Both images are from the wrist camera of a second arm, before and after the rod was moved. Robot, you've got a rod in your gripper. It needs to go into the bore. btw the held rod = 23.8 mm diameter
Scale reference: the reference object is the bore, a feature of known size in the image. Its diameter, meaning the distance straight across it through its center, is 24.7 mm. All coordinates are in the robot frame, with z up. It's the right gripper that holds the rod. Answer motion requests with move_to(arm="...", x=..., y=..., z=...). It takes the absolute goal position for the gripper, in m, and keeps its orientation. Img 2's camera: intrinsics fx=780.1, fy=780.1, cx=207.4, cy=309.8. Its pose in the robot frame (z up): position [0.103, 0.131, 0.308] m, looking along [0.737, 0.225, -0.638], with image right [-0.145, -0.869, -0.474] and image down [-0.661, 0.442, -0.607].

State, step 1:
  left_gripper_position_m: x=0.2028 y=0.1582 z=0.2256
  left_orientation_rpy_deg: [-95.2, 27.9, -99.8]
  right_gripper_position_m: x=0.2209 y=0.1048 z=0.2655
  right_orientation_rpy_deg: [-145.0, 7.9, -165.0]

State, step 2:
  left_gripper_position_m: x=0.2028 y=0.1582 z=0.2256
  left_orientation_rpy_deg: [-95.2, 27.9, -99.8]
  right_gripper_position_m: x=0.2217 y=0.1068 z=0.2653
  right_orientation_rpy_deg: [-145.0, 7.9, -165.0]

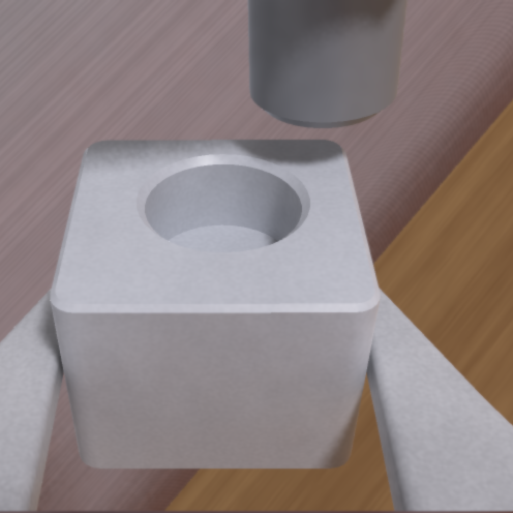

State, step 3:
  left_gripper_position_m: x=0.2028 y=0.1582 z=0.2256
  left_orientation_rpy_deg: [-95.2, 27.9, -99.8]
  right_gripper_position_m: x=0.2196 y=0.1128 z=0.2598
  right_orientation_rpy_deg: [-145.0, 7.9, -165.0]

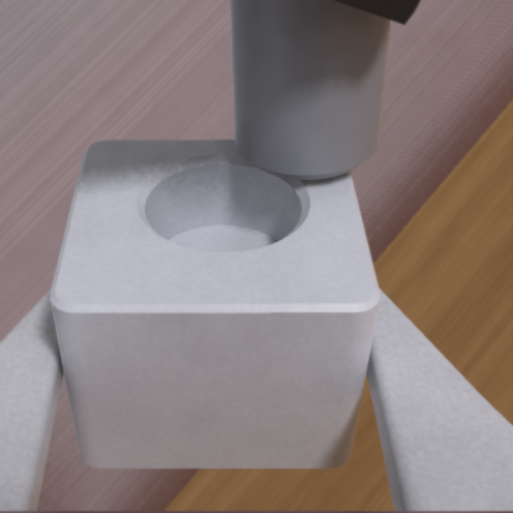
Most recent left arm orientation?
[-95.2, 27.9, -99.8]

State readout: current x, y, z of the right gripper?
x=0.2196 y=0.1128 z=0.2598

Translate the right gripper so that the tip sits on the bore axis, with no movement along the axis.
move_to(arm="right", x=0.2082, y=0.1269, z=0.2674)
